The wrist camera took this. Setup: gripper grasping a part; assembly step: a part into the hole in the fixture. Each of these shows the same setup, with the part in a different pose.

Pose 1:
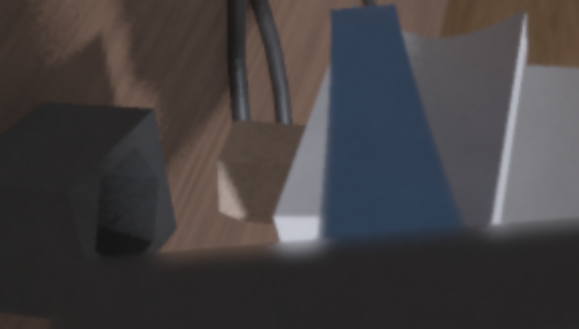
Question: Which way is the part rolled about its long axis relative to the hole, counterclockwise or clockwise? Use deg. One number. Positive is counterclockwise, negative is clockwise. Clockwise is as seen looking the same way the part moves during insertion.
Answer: 19
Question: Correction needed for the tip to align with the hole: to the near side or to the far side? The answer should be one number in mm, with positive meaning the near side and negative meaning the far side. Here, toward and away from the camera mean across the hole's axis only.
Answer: 11.2
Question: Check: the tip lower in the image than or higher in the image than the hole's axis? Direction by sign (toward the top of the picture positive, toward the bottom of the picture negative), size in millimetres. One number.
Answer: 7.2

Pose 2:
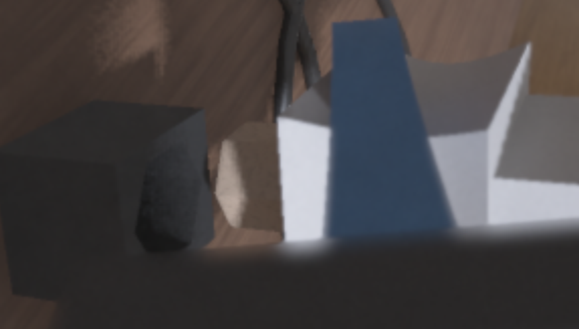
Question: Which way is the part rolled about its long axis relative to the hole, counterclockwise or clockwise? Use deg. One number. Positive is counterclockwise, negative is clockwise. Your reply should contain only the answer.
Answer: 1
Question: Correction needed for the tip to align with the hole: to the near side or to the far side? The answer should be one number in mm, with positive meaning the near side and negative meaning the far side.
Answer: 11.5
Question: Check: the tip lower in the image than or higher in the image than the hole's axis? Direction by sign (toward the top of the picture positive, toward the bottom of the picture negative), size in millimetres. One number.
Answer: 5.5

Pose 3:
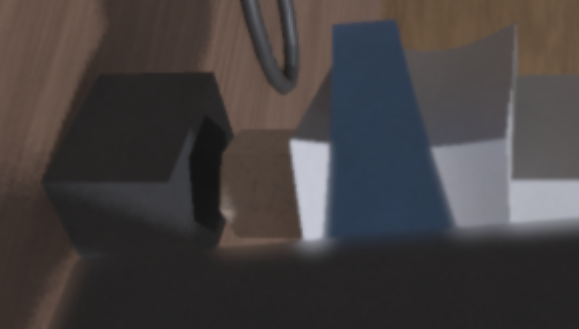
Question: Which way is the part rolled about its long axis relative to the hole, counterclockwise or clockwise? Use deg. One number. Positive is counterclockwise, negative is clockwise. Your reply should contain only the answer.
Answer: -18
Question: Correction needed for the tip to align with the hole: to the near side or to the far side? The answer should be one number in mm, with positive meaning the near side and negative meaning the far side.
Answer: -1.4
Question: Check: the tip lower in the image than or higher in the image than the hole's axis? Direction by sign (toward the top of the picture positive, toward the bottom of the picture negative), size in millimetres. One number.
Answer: -1.3

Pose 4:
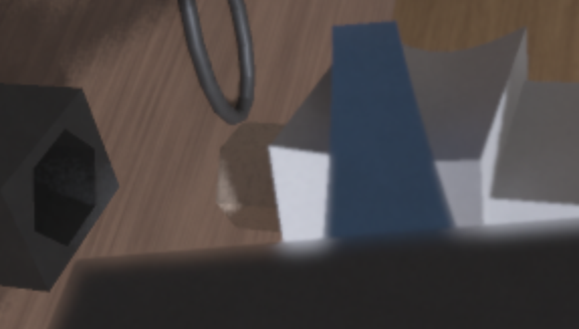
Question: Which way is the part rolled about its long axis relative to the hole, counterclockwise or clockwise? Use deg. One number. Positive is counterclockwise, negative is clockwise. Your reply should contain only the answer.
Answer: -11
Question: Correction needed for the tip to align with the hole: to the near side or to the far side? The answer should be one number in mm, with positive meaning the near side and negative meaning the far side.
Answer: 4.5
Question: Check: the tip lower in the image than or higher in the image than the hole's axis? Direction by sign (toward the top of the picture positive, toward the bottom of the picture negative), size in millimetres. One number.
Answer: 4.3
